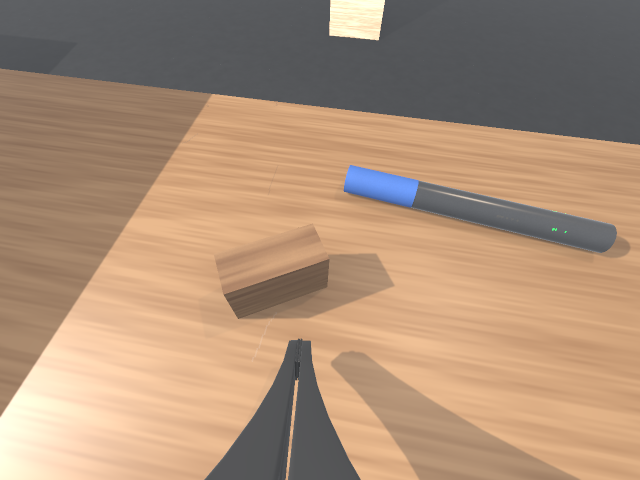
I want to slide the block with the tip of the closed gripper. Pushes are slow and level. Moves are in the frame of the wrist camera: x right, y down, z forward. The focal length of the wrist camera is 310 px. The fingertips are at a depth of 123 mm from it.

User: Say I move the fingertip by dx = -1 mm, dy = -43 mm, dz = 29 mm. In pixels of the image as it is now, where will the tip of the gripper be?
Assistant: (302, 238)

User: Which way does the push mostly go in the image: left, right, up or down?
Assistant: up

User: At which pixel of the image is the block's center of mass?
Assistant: (274, 271)

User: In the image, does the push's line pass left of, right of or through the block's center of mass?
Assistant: Right of it

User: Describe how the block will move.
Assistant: It slides, and turns counterclockwise by about 45° (seen from above).

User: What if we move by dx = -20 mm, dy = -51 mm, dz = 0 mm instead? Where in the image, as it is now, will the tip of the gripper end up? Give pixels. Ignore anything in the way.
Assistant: (248, 218)

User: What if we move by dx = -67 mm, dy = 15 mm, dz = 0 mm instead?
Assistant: (130, 386)

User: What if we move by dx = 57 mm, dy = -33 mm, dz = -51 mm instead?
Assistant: (531, 280)
